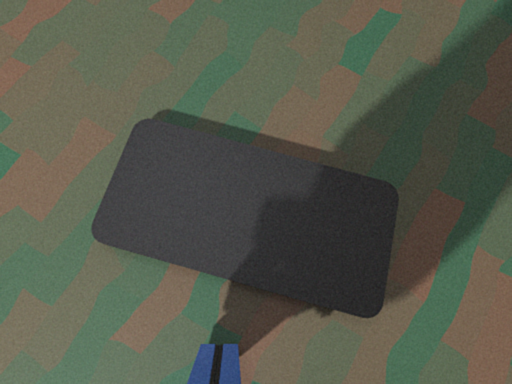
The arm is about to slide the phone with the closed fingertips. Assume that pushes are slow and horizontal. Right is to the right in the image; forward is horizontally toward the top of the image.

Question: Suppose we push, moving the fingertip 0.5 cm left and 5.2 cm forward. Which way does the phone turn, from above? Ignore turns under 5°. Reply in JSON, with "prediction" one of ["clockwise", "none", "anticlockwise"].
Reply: {"prediction": "clockwise"}

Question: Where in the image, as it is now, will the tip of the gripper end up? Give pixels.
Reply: (211, 237)

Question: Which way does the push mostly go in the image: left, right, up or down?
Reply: up

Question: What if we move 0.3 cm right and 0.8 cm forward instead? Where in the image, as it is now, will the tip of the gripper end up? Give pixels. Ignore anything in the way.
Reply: (226, 335)

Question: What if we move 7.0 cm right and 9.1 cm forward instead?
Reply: (355, 166)

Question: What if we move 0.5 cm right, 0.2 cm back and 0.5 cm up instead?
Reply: (229, 360)

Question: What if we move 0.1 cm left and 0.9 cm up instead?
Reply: (215, 357)

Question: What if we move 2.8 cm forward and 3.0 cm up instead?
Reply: (216, 290)
